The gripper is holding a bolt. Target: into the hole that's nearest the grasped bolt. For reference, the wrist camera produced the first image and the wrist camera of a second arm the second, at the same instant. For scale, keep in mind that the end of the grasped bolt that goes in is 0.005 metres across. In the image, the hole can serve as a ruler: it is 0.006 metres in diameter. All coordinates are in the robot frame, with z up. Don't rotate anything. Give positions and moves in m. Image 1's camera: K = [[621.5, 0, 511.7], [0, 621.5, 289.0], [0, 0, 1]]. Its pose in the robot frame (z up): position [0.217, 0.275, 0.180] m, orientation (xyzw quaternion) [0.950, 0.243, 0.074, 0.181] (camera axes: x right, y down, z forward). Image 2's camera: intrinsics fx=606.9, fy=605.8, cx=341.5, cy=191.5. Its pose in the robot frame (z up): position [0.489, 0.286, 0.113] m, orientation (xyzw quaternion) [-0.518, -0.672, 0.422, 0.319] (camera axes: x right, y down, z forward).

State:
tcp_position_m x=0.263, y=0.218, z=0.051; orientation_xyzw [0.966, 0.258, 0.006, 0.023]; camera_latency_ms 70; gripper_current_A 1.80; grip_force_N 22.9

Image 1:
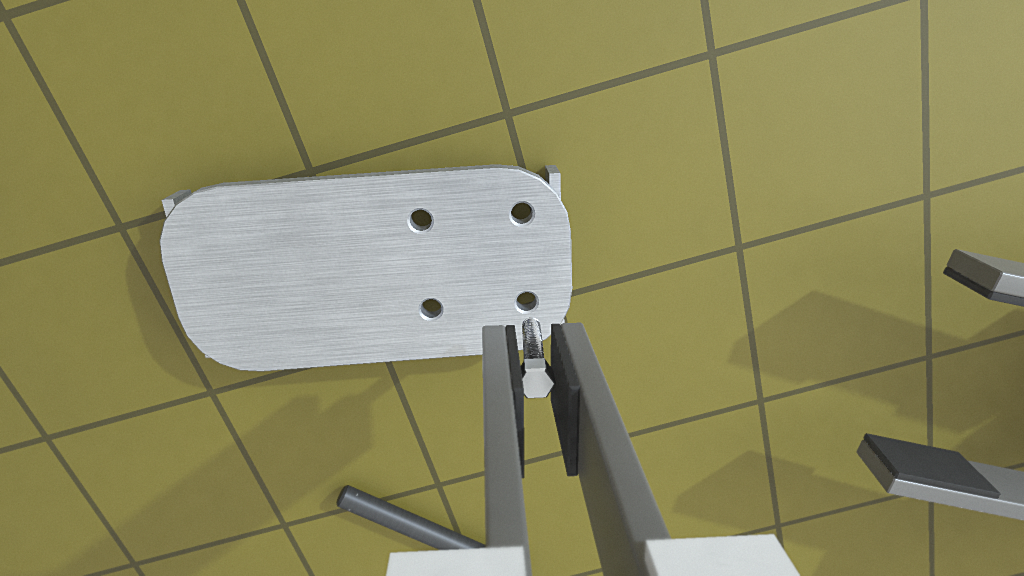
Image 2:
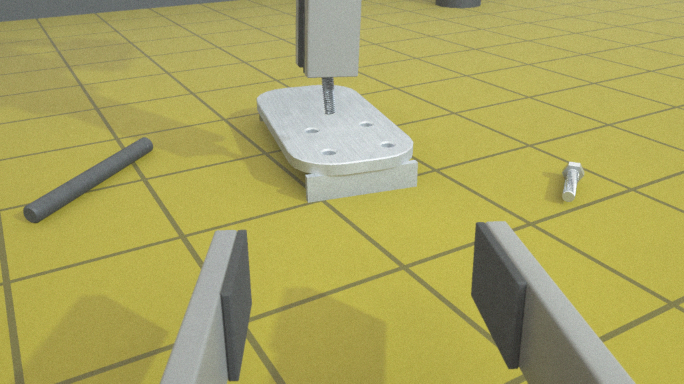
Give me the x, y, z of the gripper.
x=0.263, y=0.218, z=0.051
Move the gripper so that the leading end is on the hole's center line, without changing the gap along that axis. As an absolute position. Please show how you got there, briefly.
Now at x=0.263, y=0.218, z=0.051
Move by x=0.000, y=-0.001, z=0.000
x: 0.263 + 0.000 = 0.263
y: 0.218 - 0.001 = 0.217
z: 0.051 + 0.000 = 0.051
Final answer: x=0.263, y=0.217, z=0.051
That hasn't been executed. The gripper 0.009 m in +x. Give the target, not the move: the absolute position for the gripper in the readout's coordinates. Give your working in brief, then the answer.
Now at x=0.263, y=0.218, z=0.051
Move by x=0.009, y=0.000, z=0.000
x: 0.263 + 0.009 = 0.272
y: 0.218 + 0.000 = 0.218
z: 0.051 + 0.000 = 0.051
Final answer: x=0.272, y=0.218, z=0.051
